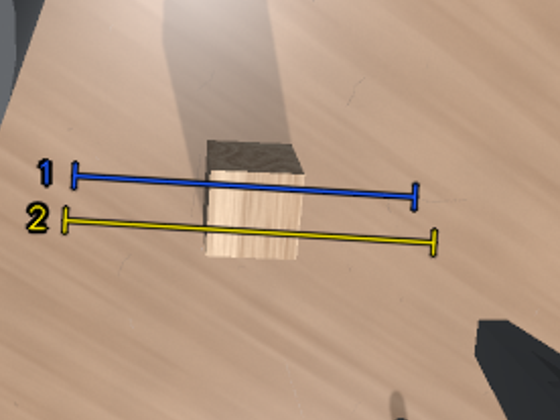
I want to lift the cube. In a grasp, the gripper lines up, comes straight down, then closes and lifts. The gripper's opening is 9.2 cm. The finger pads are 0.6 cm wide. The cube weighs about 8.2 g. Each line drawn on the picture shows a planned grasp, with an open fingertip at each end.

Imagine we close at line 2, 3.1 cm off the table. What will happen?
The fingers miss it, and close on air.
